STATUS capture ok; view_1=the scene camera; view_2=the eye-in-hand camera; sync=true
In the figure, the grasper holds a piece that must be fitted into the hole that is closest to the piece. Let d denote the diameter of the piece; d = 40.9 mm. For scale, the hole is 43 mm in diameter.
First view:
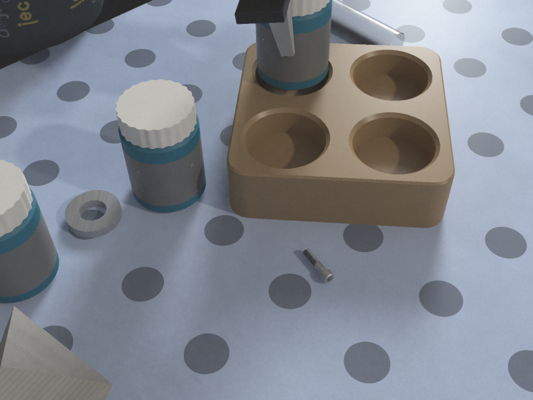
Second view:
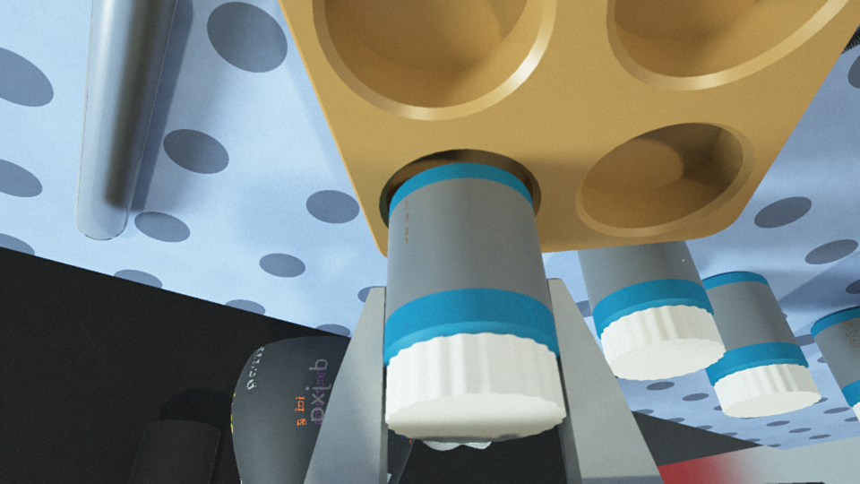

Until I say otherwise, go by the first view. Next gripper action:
It's lined up and straight, so push it straight in.
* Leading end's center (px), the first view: [292, 70]
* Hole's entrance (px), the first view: [292, 70]
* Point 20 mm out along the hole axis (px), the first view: [292, 41]
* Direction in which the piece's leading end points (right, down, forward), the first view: [0.02, 0.67, 0.74]
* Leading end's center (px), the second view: [460, 208]
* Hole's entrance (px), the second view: [459, 208]
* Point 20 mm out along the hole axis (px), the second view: [463, 266]
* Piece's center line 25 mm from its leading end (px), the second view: [465, 282]
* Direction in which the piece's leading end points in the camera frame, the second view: [-0.02, -0.81, 0.58]
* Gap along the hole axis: 0 mm
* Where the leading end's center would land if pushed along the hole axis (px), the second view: [460, 207]
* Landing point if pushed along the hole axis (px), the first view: [292, 70]
